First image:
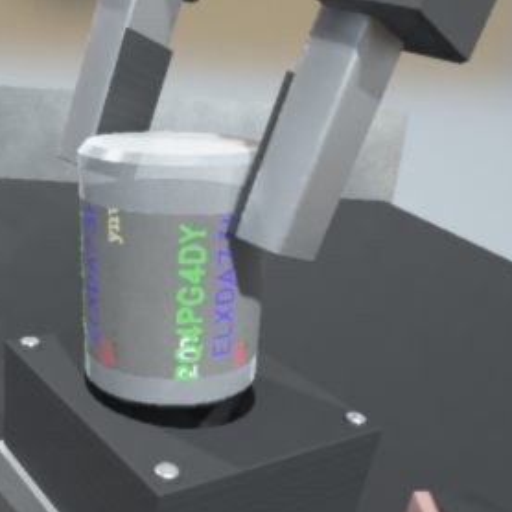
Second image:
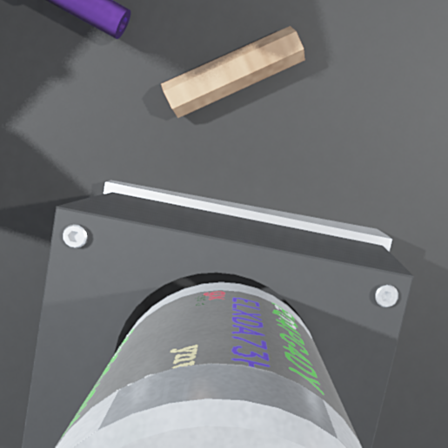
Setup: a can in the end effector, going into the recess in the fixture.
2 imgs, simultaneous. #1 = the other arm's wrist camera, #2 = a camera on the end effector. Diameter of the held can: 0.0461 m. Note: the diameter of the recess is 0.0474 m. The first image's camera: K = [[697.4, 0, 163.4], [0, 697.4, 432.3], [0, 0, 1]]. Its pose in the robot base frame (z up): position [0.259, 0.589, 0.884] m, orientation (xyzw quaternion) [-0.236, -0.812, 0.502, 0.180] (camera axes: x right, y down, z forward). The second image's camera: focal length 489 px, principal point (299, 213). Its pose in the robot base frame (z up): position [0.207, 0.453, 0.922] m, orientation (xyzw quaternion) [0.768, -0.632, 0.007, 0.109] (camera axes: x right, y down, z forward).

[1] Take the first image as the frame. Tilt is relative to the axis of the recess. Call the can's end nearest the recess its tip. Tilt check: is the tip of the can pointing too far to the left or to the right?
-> right
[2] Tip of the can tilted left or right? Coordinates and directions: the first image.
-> Right
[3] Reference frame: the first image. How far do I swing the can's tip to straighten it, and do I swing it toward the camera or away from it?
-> 2°, away from the camera
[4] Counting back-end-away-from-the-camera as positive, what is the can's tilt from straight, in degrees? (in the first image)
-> 2 degrees
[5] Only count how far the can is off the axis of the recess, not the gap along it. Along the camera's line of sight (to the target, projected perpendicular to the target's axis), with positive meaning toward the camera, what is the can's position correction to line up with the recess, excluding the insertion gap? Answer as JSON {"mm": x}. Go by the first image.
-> {"mm": 2}
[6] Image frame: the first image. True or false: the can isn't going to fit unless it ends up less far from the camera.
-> True
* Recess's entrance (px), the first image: (170, 383)
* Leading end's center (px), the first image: (170, 373)
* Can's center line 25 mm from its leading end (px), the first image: (172, 284)
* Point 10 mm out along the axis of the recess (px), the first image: (175, 350)
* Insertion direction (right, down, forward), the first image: [-0.12, 0.85, 0.51]
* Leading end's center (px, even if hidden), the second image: (220, 379)
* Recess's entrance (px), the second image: (215, 370)
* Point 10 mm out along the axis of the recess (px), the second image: (209, 392)
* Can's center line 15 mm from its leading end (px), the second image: (218, 411)
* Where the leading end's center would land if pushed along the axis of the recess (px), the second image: (221, 374)
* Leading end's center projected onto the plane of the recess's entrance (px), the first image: (169, 381)
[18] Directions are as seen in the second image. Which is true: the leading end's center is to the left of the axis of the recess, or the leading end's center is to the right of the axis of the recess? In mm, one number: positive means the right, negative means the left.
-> +2
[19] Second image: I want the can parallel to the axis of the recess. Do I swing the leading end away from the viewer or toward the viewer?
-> Toward
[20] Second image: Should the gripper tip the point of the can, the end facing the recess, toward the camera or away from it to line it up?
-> Toward the camera
